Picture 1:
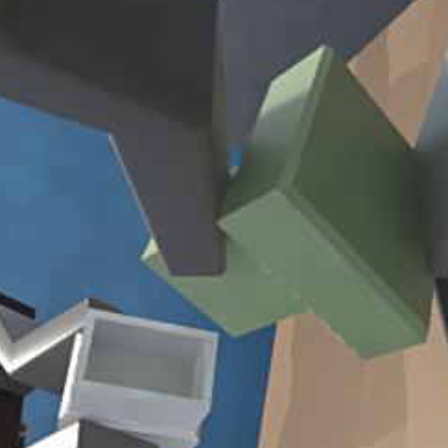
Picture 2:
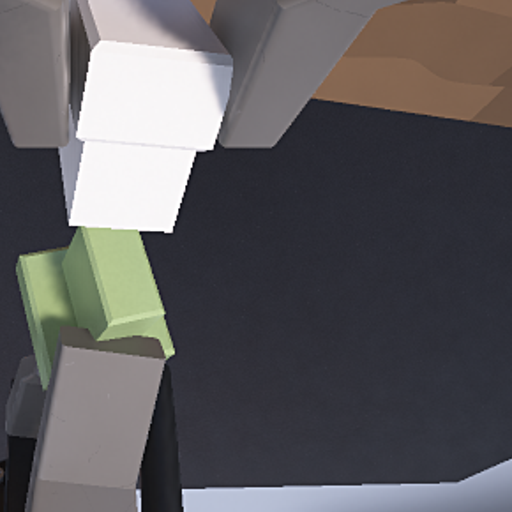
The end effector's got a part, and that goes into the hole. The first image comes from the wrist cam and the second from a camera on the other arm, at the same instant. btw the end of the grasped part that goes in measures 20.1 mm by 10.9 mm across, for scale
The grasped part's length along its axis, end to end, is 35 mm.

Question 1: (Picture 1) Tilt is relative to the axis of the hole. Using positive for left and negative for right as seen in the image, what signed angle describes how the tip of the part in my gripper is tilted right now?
28°
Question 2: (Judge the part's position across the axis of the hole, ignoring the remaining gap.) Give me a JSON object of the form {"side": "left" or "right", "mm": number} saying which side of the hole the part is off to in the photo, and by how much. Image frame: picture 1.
{"side": "right", "mm": 1.9}
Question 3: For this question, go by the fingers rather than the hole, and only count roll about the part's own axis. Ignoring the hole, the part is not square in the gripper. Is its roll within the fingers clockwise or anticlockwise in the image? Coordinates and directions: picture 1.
Clockwise
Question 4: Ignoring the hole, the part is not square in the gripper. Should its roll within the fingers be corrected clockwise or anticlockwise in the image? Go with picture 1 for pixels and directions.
Anticlockwise
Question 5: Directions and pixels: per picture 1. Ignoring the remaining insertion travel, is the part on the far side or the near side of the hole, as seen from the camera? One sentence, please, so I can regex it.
It is on the far side.
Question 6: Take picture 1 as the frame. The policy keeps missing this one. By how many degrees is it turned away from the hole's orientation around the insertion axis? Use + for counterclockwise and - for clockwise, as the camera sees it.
-14°
